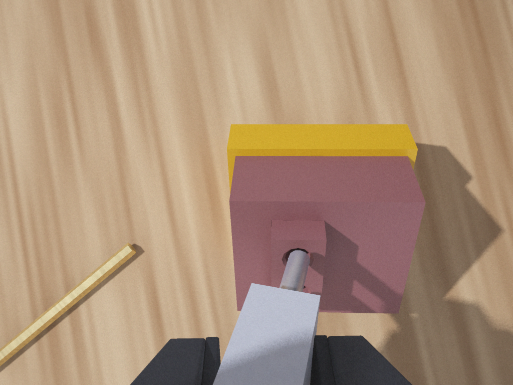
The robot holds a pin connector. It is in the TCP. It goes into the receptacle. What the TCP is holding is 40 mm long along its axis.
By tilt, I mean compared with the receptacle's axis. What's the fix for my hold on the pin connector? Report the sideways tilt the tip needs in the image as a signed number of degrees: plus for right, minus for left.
-11.4°

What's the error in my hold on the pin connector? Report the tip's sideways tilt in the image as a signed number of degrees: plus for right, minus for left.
11.4°

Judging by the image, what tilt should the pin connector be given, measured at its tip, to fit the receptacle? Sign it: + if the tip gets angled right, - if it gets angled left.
-11.4°

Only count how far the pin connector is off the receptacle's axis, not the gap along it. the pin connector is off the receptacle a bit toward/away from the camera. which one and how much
toward, 3.4 mm

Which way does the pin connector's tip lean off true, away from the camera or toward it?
Away

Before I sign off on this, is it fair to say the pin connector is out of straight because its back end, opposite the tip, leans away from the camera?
No
